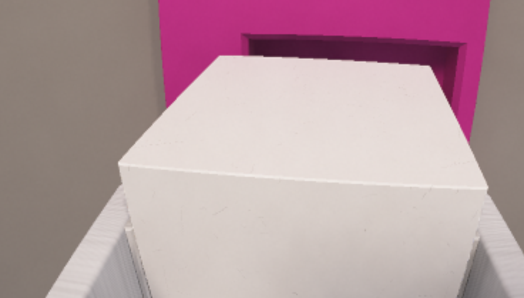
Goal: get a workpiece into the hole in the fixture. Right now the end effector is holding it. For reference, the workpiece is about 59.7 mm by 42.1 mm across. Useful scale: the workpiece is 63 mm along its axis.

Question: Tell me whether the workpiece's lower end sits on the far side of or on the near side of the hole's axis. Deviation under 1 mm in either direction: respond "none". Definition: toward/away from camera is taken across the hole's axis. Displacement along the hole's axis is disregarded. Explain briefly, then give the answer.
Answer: Leading end at (321, 127), hole at (352, 117)
Gap along the axis ≈ 11.1 mm
Pushed straight in, it lands at (320, 113)
Its miss has a component of 6.8 px to the near side
Scale that way ≈ 2.89 px/mm
Offset = 6.8 / 2.89 = 2.4 mm
Answer: Near side
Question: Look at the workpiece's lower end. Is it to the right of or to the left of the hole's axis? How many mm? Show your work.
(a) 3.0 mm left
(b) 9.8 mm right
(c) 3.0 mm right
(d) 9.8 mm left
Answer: Leading end at (321, 127), hole at (352, 117)
Gap along the axis ≈ 11.1 mm
Pushed straight in, it lands at (320, 113)
Its miss has a component of 30.6 px left
Scale that way ≈ 3.12 px/mm
Offset = 30.6 / 3.12 = 9.8 mm
Answer: d
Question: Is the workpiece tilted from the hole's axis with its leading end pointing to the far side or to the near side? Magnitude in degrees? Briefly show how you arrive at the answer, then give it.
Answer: Leading end at (321, 127)
50 mm back along its center line: (303, 233)
If it were straight, that would be at (322, 229)
The difference has a component of 3.1 px to the far side
At about 4.0 px/mm, that's 3.1 / 4.0 = 0.8 mm
Its tail end leans asin(0.8 / 50) = 1° that way, so its leading end points to the near side
Answer: Near side, 1°
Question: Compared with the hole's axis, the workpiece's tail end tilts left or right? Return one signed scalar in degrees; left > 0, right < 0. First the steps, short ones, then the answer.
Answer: Leading end at (321, 127)
50 mm back along its center line: (303, 233)
If it were straight, that would be at (322, 229)
The difference has a component of 20.0 px left
At about 5.01 px/mm, that's 20.0 / 5.01 = 4.0 mm
Its tail end leans asin(4.0 / 50) = 5° that way, so its leading end points right
Answer: 5
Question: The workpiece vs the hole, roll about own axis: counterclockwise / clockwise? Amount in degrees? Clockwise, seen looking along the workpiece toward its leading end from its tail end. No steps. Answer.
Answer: 0°
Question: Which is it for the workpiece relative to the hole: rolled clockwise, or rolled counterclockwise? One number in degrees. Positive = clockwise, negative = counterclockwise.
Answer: 0
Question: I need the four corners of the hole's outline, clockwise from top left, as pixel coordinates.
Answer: (247, 40), (460, 48), (440, 183), (251, 179)
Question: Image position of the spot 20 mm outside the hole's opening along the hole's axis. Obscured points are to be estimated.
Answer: (356, 144)
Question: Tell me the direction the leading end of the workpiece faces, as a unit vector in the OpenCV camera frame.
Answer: [0.06, -0.43, 0.90]
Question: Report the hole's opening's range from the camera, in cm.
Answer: 14.4 cm
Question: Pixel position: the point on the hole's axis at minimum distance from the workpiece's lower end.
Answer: (354, 131)
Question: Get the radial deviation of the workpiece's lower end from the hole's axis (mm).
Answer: 10.1 mm
